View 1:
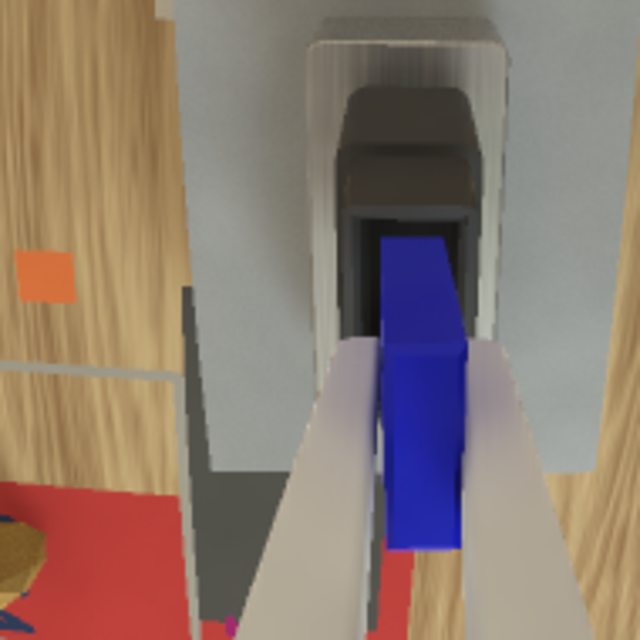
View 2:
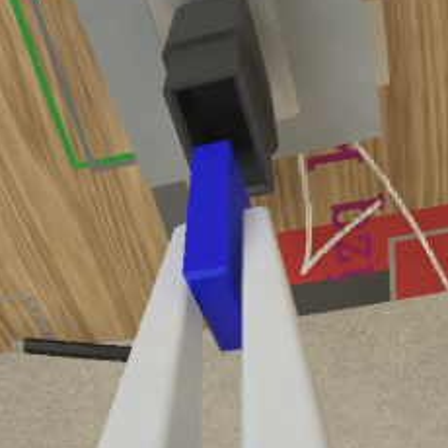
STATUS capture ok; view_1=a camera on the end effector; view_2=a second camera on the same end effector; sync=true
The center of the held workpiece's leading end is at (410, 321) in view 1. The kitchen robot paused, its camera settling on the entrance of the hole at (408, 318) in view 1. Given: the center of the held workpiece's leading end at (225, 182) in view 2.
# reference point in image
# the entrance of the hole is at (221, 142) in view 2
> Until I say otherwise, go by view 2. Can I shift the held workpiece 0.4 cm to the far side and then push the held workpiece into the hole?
Not yet. That move goes the wrong way. Tilt the held workpiece's back end 6 deg to the near side, pivoting on its tip. Shift the held workpiece 0.4 cm to the near side. Then guide it straight in.
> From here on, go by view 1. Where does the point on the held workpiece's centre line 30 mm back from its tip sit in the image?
(423, 442)
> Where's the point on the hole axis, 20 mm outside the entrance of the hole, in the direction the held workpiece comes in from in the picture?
(409, 401)
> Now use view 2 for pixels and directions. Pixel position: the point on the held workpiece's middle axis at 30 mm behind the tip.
(224, 303)
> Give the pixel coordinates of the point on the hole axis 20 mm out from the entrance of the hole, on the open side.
(219, 198)
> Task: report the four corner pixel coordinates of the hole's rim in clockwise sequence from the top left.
(174, 94), (233, 79), (264, 186), (210, 198)
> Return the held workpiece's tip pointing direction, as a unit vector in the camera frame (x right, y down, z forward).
[0.00, -0.67, 0.74]
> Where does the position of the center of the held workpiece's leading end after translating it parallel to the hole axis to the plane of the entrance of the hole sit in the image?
(226, 159)
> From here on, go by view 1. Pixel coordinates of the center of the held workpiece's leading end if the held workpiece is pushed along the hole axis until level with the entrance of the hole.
(410, 287)
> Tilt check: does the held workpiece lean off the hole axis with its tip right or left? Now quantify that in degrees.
left, 2 deg
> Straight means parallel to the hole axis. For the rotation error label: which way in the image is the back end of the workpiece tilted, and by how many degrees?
Right, 2°
